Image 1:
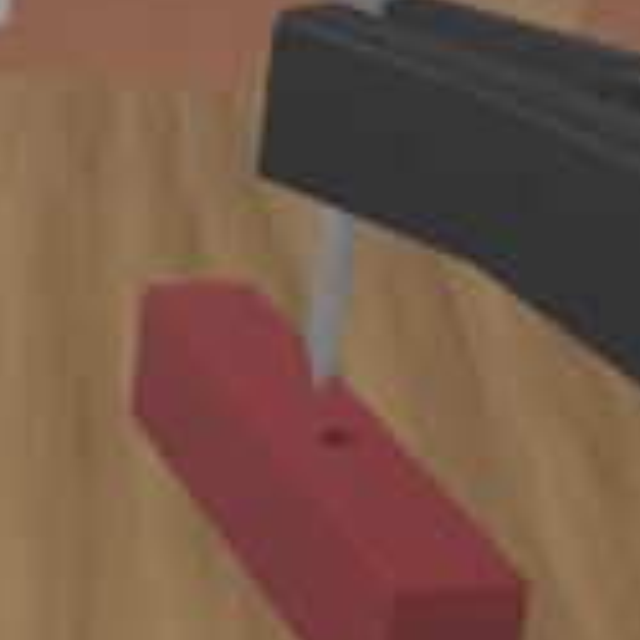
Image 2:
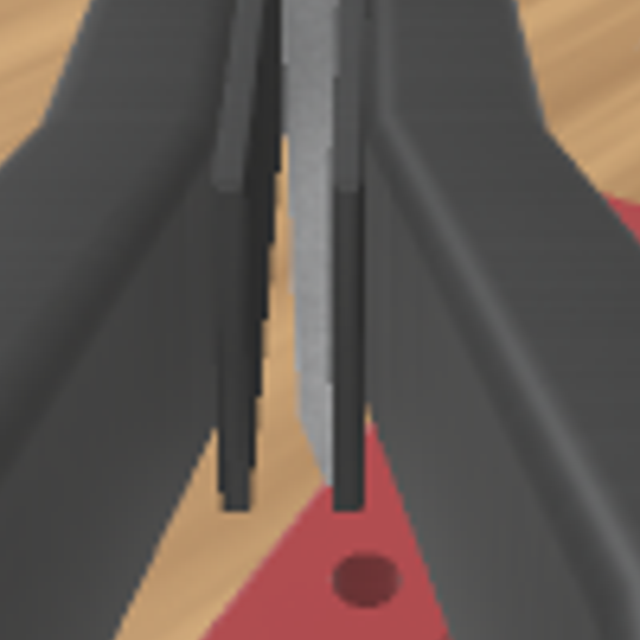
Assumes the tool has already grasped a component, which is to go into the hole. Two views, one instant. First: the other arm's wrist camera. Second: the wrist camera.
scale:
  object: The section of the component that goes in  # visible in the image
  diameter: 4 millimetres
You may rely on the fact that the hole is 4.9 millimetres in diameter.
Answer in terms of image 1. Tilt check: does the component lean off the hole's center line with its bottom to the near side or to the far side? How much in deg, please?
1.1° to the far side

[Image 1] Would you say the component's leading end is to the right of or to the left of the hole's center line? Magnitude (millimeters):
3.1 mm left

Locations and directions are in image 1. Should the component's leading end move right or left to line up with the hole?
Right

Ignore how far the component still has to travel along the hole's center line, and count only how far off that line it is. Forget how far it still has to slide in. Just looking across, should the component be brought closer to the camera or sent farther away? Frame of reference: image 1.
farther away

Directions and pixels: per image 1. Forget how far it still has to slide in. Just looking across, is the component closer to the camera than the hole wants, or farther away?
closer
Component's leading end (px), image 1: [319, 390]
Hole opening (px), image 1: [340, 438]
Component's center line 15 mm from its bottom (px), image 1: [333, 270]
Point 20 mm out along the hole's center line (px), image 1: [363, 278]
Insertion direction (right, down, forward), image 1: [-0.07, 0.90, 0.42]
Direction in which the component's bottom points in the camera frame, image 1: [-0.05, 0.90, 0.44]
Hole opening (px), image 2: [366, 579]
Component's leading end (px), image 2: [330, 484]
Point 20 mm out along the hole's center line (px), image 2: [365, 329]
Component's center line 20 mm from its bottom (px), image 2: [320, 231]
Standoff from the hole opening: 6.0 mm
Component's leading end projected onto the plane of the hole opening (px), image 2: [330, 557]
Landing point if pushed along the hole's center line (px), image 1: [313, 437]
